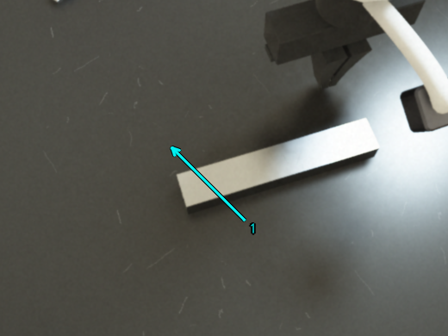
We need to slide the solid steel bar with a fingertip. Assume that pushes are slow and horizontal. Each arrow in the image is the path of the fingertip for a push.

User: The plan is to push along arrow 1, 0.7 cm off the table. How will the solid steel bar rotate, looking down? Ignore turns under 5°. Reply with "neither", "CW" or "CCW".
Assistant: CW
